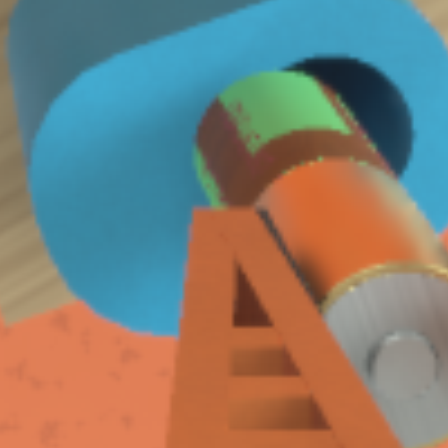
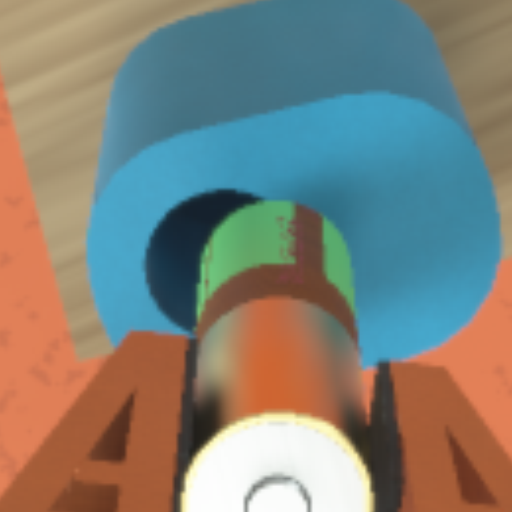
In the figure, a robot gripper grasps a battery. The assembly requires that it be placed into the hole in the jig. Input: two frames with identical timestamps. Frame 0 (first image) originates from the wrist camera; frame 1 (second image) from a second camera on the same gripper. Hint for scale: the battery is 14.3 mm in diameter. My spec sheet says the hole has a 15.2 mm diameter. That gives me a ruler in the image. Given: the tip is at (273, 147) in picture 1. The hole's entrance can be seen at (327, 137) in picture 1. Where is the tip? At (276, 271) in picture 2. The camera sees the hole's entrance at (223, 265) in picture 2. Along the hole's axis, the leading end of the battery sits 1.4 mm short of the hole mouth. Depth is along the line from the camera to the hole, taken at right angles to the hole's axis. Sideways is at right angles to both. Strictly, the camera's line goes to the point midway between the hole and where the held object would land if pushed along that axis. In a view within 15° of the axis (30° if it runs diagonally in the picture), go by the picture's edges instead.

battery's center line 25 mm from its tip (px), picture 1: (329, 241)
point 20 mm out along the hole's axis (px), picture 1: (369, 209)
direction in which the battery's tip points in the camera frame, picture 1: [-0.02, -0.22, 0.98]
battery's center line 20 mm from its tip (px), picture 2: (276, 350)
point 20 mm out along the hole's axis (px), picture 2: (225, 344)
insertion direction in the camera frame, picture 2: [-0.08, -0.20, 0.98]
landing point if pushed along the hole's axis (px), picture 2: (276, 265)
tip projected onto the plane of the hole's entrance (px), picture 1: (271, 142)

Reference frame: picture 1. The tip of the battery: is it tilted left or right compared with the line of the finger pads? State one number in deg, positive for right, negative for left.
0

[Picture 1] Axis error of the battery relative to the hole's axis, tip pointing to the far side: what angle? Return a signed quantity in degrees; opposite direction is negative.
-1

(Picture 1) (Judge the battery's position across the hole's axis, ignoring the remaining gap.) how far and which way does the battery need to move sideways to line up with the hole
5 mm right

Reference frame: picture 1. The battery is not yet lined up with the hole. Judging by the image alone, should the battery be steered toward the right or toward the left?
Toward the right

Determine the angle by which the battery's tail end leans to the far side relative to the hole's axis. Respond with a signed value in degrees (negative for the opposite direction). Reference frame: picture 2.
0
